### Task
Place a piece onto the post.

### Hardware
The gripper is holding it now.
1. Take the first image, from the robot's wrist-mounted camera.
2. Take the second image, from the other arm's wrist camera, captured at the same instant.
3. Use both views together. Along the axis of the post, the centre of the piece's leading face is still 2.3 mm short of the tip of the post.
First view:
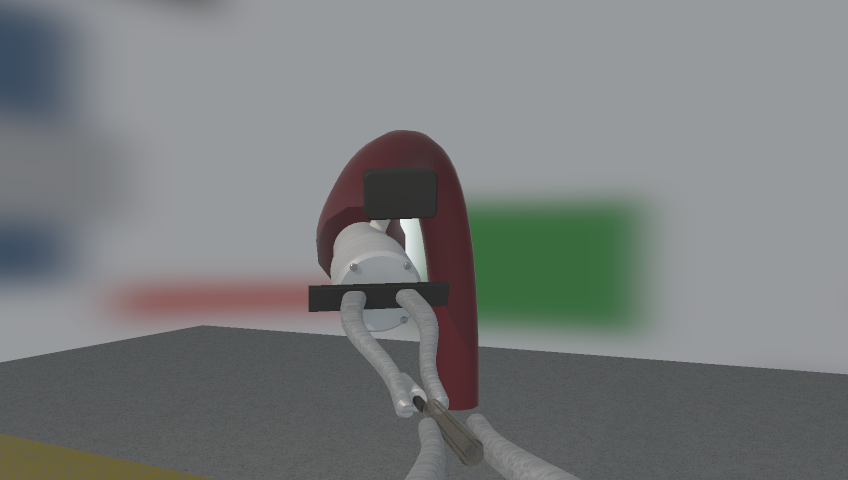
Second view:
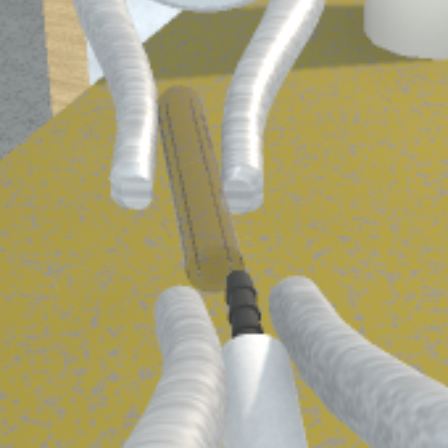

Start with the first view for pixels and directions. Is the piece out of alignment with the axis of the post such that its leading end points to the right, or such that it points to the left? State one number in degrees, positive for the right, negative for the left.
-3

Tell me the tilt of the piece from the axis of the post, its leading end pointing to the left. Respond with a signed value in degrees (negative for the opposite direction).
+3

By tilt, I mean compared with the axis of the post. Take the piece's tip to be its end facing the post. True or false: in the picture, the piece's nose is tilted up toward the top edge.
True

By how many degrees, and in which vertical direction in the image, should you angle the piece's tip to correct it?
3° down
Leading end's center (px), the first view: (432, 409)
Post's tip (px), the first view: (424, 408)
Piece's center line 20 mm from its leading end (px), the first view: (446, 425)
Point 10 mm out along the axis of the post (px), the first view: (429, 414)
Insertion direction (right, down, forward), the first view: [-0.19, 0.10, 0.98]
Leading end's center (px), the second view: (215, 269)
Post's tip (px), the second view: (238, 280)
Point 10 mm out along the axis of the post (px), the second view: (231, 233)
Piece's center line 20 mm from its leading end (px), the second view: (197, 189)
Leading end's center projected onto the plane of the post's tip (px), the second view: (216, 280)
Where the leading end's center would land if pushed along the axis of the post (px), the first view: (431, 407)
